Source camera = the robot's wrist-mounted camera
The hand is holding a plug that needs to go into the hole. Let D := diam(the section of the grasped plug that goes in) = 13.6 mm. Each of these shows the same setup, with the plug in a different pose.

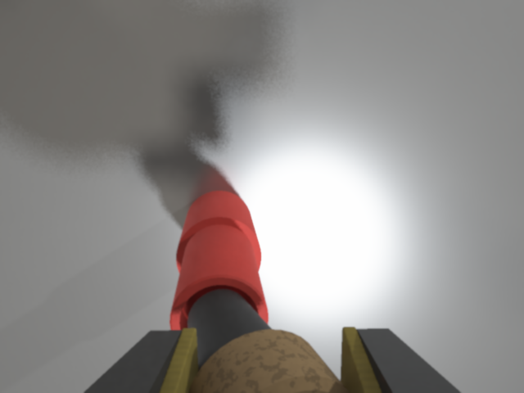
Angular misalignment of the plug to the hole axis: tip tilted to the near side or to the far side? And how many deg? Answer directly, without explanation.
0°
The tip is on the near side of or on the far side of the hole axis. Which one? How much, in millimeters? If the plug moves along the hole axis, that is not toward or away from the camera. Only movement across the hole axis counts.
near side, 1.6 mm
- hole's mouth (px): x=219, y=321
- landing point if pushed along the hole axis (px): x=218, y=313
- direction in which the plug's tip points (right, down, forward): [-0.35, -0.22, 0.91]

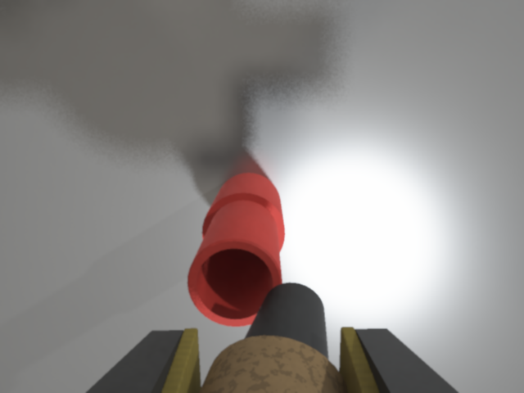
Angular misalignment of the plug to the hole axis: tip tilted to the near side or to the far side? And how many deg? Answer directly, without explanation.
near side, 5°
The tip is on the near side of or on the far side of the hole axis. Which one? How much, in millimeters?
far side, 2.5 mm
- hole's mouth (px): x=234, y=284
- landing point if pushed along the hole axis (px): x=292, y=297
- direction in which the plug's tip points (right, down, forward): [0.19, -0.30, 0.93]

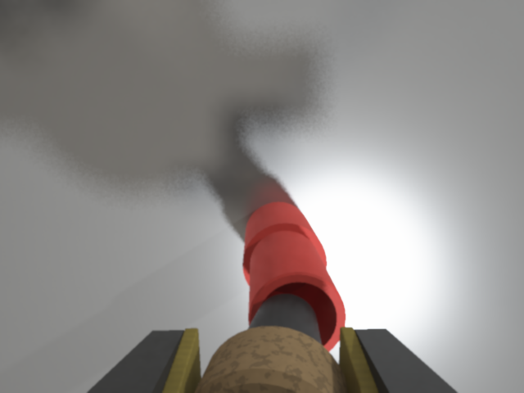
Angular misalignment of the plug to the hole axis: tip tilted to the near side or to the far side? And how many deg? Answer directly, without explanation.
far side, 2°
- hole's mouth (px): x=297, y=319
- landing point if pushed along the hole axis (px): x=285, y=320
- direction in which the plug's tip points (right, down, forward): [0.14, -0.15, 0.98]

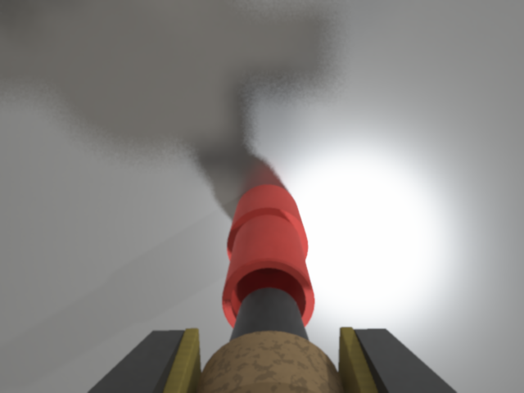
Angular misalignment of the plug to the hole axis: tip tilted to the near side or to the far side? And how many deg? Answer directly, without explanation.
0°
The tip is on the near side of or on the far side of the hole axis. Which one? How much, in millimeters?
0.0 mm
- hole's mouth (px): x=268, y=302
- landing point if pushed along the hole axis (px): x=268, y=302
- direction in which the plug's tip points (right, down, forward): [0.01, -0.22, 0.97]
